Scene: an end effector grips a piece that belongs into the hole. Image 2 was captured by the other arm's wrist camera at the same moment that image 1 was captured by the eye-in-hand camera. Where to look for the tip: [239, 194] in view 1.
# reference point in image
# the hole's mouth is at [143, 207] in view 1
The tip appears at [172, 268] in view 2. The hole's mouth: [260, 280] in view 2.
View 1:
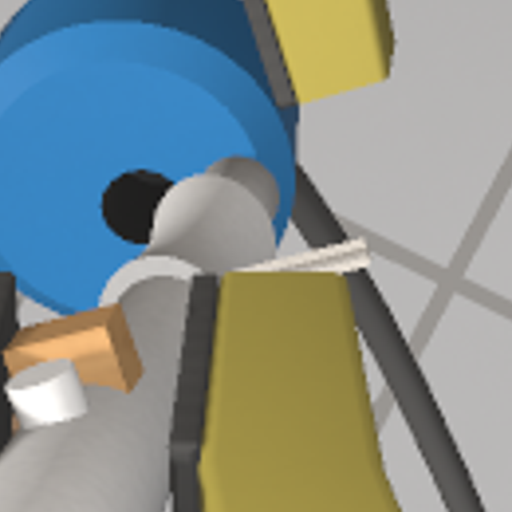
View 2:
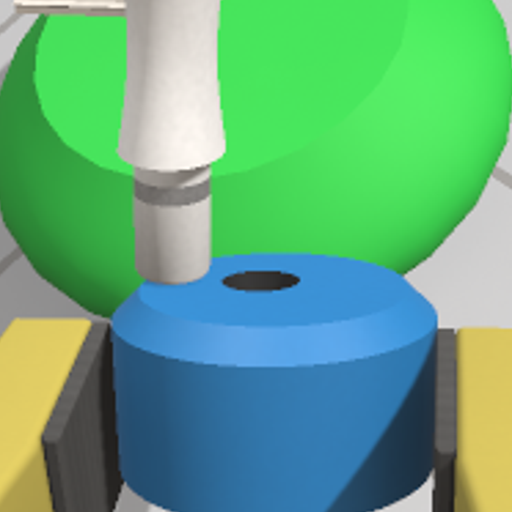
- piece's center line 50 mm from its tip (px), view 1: [100, 452]
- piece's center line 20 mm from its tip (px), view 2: [172, 55]
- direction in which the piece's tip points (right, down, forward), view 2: [-0.08, 0.86, 0.51]
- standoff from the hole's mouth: 0.8 mm
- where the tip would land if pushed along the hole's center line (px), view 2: [172, 276]
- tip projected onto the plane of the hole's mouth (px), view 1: [239, 190]

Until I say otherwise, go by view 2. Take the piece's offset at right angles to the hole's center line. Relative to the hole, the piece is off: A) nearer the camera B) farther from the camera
B

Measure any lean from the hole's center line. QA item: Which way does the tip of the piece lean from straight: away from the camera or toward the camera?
The tip leans 11° away from the camera.

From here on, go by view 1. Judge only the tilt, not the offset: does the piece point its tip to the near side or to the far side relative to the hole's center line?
far side

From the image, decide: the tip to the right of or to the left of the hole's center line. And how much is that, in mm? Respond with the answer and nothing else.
right, 7.6 mm

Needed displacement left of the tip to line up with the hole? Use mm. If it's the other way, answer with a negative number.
7.6
